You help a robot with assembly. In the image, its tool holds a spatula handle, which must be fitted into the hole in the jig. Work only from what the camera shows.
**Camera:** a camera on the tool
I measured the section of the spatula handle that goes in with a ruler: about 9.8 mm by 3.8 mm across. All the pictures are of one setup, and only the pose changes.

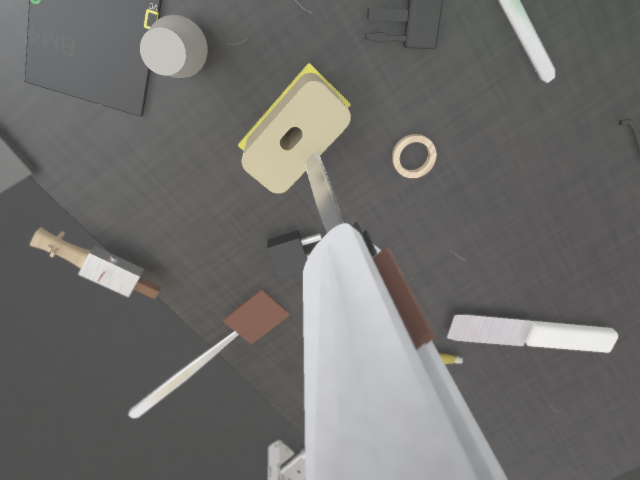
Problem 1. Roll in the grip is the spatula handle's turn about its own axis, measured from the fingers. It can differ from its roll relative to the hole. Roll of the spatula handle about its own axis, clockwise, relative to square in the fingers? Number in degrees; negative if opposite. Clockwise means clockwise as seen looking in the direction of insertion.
0

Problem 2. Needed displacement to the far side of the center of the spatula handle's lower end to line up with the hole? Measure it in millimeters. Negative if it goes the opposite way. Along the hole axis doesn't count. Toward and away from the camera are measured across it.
-12

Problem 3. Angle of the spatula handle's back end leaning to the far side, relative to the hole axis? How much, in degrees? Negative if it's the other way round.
2
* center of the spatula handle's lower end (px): (311, 158)

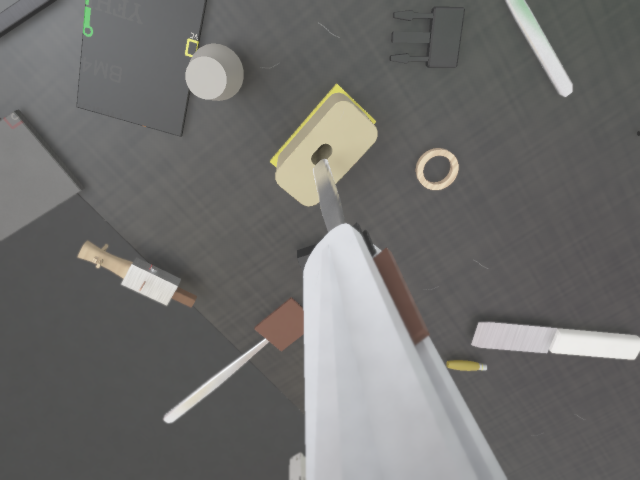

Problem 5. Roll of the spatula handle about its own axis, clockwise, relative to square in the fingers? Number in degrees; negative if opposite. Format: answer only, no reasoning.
5

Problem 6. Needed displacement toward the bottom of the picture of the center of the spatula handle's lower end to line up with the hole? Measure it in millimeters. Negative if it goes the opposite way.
-2

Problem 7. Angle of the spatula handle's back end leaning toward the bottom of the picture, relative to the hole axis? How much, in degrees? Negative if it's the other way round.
2
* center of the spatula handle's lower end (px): (319, 163)

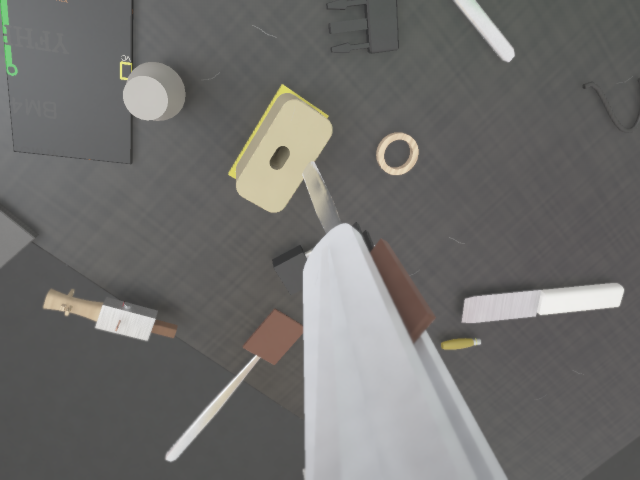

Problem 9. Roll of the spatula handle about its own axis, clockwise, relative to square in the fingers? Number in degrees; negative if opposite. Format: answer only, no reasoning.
-9

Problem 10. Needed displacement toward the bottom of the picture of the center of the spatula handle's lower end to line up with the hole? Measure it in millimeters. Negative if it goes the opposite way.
-4

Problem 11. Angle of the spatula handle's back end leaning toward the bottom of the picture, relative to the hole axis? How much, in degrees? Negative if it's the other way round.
2
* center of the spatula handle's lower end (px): (308, 167)
